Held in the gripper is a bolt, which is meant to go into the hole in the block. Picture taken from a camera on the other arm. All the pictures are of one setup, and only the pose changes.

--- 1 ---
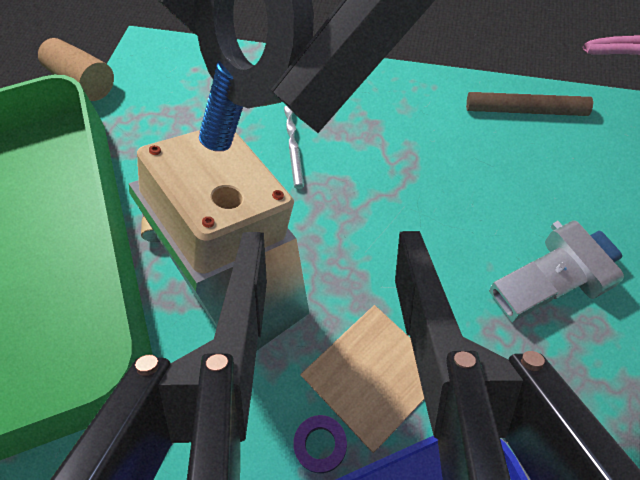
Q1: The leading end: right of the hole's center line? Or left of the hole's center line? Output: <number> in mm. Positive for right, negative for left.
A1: -5.7
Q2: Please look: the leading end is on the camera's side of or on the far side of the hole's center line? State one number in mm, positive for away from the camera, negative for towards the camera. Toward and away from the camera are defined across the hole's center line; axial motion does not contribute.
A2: -4.8
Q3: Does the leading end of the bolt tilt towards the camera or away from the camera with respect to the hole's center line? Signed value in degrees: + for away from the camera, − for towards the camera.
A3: -2
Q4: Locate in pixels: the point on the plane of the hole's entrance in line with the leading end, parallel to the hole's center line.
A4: (209, 205)
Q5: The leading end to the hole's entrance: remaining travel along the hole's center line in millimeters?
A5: 28.0 mm

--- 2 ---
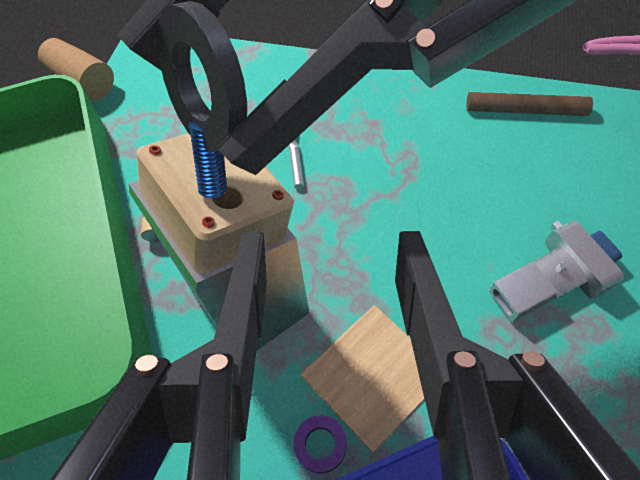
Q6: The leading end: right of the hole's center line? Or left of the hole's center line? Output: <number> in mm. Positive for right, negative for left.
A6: -5.1
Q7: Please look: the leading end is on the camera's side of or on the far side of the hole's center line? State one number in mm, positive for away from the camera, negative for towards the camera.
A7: -0.3
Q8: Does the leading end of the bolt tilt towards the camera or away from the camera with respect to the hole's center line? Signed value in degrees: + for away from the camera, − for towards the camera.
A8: -10
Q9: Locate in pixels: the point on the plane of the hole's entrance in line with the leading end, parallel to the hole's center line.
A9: (212, 195)
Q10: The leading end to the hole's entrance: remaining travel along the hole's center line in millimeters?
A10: 2.7 mm

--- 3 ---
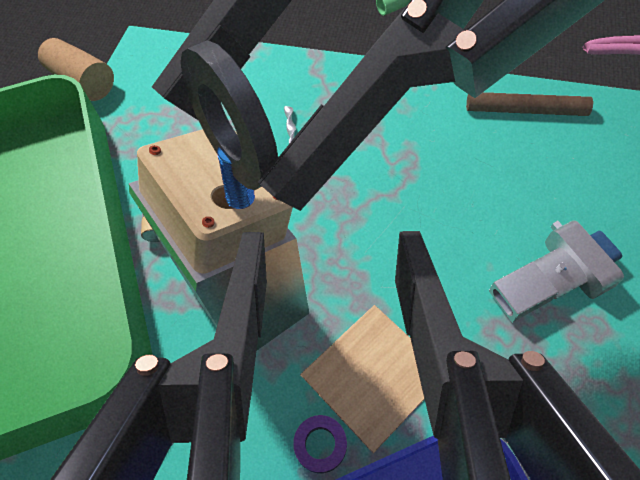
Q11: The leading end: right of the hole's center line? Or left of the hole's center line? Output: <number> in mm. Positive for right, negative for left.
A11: +4.3
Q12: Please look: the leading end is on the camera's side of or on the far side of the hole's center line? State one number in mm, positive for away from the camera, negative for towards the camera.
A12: -0.9
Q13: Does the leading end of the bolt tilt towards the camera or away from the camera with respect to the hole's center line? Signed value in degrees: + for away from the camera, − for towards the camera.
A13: +10
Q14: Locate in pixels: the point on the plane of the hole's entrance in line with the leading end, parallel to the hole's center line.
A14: (240, 200)
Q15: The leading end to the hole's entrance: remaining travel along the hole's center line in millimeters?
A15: 1.5 mm

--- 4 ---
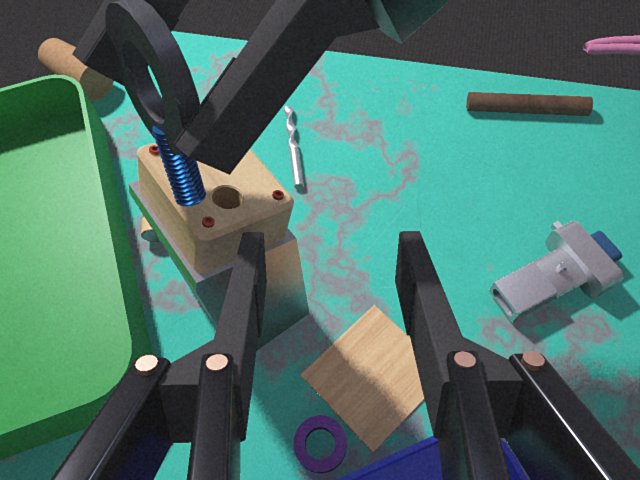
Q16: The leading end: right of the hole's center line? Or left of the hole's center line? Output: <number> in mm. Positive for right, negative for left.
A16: -11.5
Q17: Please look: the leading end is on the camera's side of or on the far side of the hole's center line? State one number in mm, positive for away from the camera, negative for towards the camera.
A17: -9.3
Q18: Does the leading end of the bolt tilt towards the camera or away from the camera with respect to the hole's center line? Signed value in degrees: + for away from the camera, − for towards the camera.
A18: -13
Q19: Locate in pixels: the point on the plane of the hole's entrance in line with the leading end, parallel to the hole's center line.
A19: (190, 214)
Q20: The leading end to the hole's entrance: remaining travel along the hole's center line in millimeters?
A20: 7.6 mm

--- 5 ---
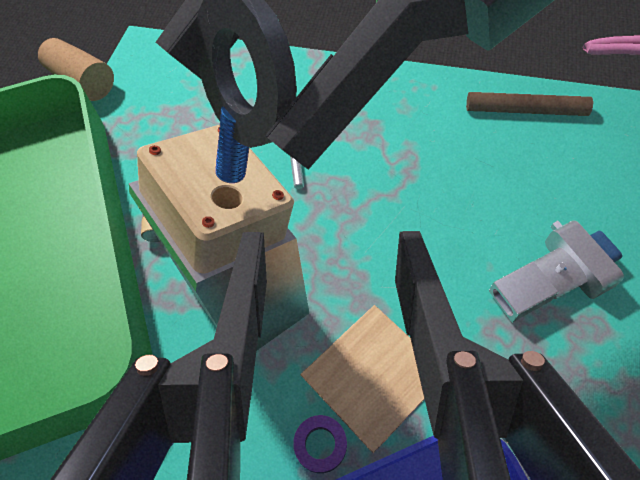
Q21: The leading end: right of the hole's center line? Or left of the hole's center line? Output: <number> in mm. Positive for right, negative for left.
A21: 0.0
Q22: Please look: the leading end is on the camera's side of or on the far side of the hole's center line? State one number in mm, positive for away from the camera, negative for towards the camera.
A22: 0.0
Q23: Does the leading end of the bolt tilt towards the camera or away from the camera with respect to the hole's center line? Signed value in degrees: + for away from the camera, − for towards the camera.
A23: 0
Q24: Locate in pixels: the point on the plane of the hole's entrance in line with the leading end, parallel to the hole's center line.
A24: (227, 196)
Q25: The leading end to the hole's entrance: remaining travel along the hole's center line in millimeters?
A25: 11.1 mm

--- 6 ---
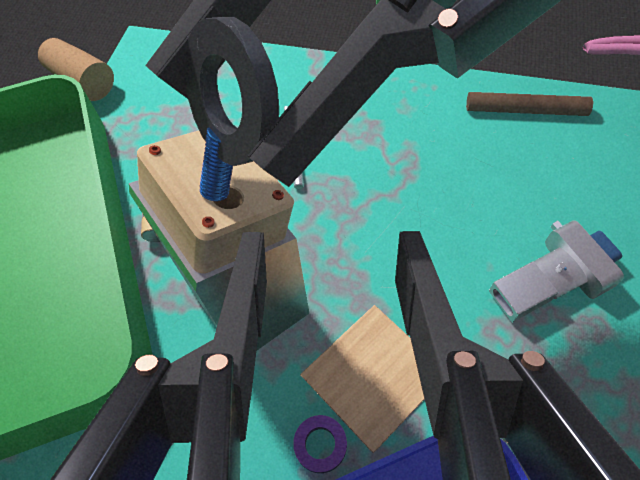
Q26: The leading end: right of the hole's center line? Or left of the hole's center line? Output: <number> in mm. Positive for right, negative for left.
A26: -4.7
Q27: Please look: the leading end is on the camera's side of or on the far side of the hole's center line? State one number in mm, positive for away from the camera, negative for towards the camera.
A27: +1.0
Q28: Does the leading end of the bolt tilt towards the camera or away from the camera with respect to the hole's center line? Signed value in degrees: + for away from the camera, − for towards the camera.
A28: -4
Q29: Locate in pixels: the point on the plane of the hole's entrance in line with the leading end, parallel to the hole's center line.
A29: (213, 193)
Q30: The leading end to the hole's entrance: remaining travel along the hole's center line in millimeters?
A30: 0.5 mm

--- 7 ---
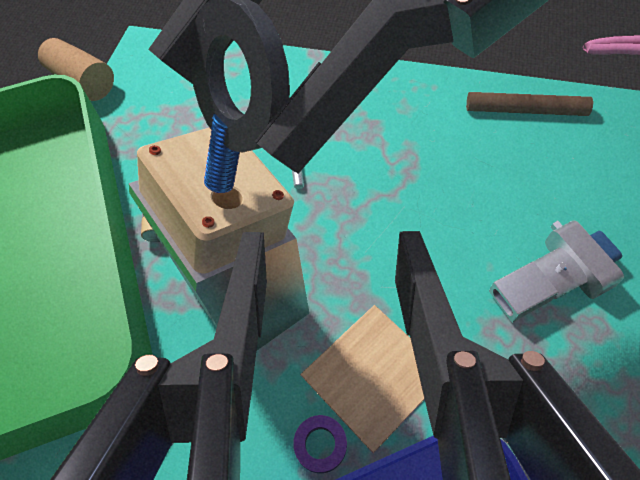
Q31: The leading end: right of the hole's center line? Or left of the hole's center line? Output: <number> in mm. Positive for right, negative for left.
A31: -3.3
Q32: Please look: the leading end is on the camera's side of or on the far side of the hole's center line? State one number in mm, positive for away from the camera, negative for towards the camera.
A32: -1.6
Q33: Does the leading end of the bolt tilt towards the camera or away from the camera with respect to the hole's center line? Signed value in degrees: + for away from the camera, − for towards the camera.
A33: -6
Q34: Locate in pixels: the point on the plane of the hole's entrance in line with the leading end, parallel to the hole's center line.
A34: (217, 199)
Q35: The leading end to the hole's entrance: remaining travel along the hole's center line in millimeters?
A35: 7.2 mm

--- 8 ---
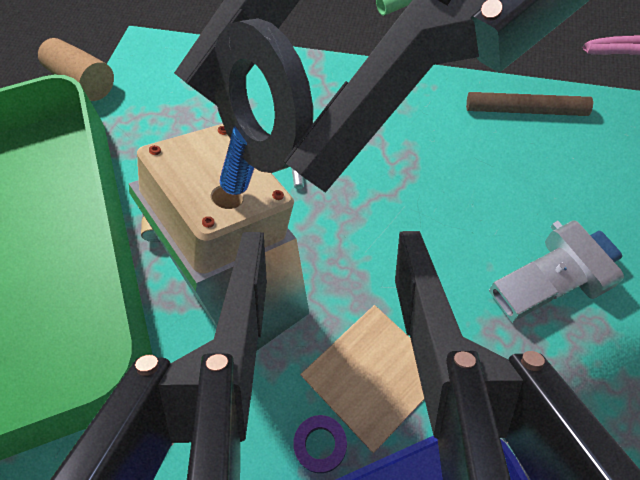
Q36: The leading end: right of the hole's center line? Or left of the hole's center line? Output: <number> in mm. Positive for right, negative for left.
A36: +1.5
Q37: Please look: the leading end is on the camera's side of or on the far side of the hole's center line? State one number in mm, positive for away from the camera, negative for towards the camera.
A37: +1.8
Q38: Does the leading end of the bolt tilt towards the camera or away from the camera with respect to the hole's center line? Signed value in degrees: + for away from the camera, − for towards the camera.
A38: +6
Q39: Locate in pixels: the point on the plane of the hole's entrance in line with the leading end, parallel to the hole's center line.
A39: (232, 193)
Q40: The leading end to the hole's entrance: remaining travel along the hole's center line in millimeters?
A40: 4.8 mm
